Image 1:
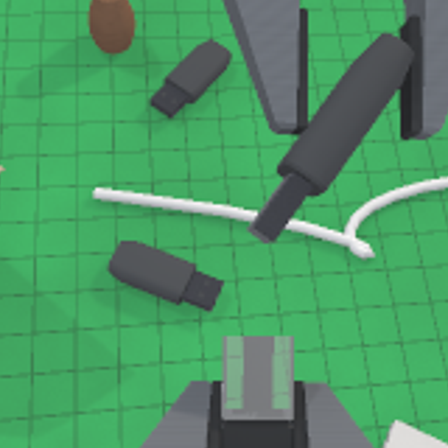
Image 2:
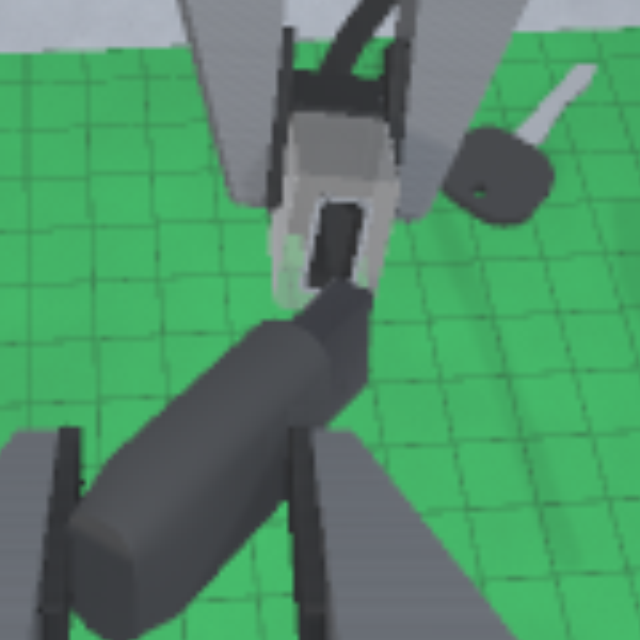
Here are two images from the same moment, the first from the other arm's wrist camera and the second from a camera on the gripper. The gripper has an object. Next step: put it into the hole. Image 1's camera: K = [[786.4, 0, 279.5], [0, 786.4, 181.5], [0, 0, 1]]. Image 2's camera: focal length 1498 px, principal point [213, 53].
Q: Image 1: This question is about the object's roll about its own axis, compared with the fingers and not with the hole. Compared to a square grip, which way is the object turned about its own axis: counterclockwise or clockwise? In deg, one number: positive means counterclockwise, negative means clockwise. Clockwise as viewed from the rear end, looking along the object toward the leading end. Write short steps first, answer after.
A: Across its leading end, its midline runs from [249, 228] to [269, 243]
Square in the fingers, that would run from [249, 228] to [269, 243]
So it's rolled about 0°
Answer: 0

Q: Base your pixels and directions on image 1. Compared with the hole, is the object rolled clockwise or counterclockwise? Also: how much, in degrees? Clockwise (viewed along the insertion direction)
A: Counterclockwise, 8°

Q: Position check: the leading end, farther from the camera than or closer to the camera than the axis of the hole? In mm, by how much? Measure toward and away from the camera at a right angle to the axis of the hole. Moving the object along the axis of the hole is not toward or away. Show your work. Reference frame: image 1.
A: Image 1: leading end at [259, 236], hole at [258, 336]
Image 2: leading end at [352, 331], hole at [335, 246]
Let g be the gap along the axis, d the offset away from image 1's camera, and s the offset to the right in image 1
s ≈ 0.0 mm
In image 1 it looks 17.2 mm out along the axis: 1.0 g = 17.2
In image 2 it looks 8.8 mm out along the axis: 0.62 g + 0.76 d - 0.21 s = 8.8
Solving: g = 17.2 mm, d = -2.5 mm
Answer: Closer, 2.5 mm

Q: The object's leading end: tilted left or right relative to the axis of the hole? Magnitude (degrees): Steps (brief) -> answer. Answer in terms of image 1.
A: Leading end at [259, 236]
30 mm back along its center line: [355, 102]
If it were straight, that would be at [261, 72]
The difference has a component of 94.0 px right
At about 5.48 px/mm, that's 94.0 / 5.48 = 17.2 mm
Its rear end leans asin(17.2 / 30) = 35° that way, so its leading end points left
Answer: Left, 35°
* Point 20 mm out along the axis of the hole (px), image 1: [259, 222]
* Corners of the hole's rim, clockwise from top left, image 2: [322, 200], [367, 204], [347, 291], [304, 287]
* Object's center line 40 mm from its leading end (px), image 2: [116, 564]
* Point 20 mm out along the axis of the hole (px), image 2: [350, 366]
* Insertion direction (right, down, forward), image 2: [-0.01, -0.50, 0.86]
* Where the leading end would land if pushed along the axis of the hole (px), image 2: [338, 230]
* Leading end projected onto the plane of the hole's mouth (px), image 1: [258, 336]
